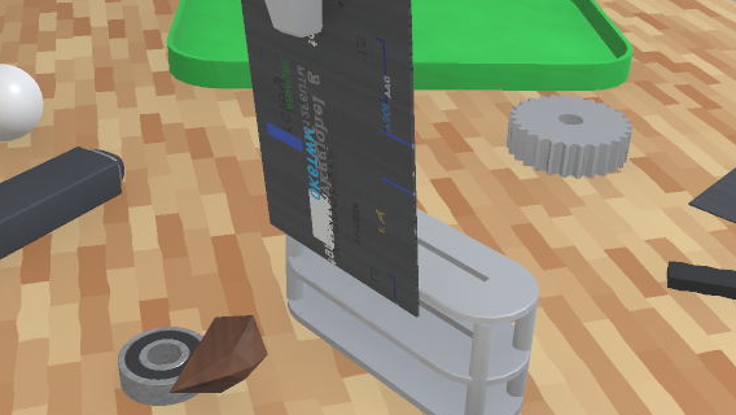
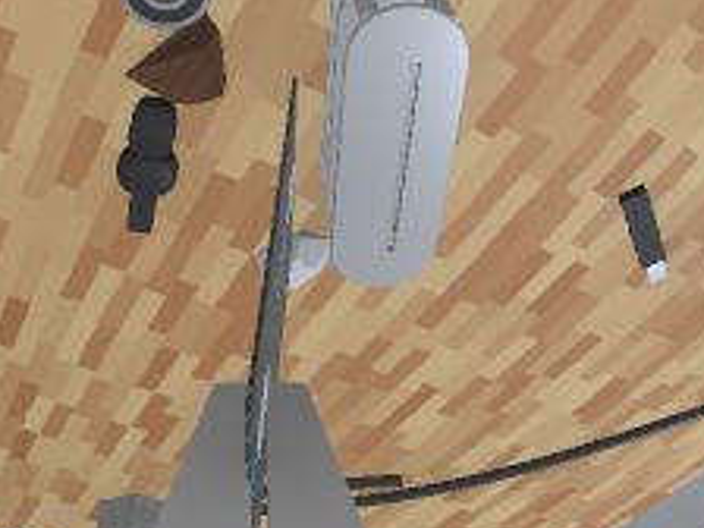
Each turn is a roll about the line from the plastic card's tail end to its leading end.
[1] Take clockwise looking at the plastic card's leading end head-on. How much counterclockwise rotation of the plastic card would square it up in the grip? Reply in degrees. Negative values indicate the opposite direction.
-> 0
